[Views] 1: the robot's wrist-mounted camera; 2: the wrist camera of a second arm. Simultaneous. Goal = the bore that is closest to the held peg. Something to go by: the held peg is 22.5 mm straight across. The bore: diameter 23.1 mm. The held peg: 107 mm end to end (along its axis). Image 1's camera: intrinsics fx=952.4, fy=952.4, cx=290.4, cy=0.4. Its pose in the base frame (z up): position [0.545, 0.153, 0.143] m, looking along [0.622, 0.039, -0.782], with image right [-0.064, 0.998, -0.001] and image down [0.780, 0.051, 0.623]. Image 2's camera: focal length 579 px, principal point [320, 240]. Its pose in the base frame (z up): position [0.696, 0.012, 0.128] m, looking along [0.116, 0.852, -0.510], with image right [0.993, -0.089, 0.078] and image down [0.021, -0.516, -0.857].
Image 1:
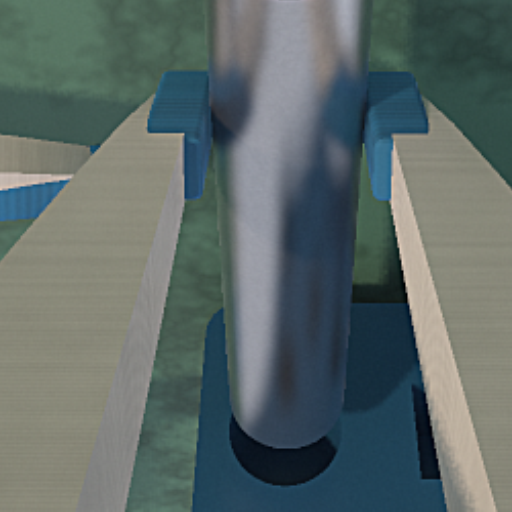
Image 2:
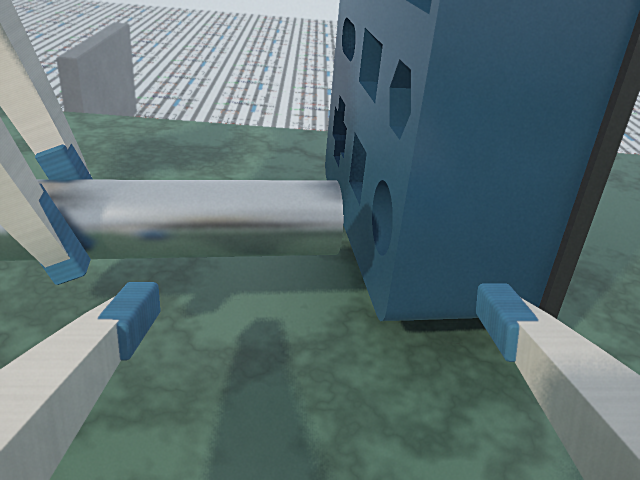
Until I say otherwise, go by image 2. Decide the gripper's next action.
It's lined up and straight, so guide it straight in.
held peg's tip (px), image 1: [286, 392]
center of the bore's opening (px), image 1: [285, 428]
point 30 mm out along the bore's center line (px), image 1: [285, 347]
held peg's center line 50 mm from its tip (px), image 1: [287, 230]
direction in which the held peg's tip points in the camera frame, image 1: [-0.01, 0.78, 0.62]
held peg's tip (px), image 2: [335, 217]
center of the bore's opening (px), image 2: [381, 218]
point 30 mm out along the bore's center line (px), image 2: [283, 218]
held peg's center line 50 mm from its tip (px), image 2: [165, 219]
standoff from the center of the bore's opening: 14.3 mm
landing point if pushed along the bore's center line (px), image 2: [381, 217]
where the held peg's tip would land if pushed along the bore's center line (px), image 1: [286, 428]
